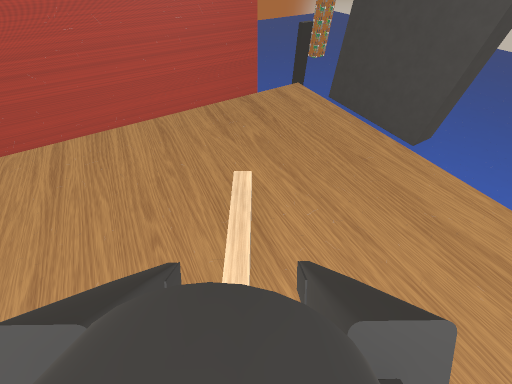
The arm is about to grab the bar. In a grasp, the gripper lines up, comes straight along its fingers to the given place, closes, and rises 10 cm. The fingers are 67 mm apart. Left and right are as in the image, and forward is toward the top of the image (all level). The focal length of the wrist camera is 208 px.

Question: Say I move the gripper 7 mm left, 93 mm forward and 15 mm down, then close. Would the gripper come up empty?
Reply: Yes.

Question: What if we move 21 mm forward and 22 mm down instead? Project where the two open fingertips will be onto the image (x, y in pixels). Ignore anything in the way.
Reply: [196, 257] and [288, 256]

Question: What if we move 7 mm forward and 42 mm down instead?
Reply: [198, 285] and [287, 284]
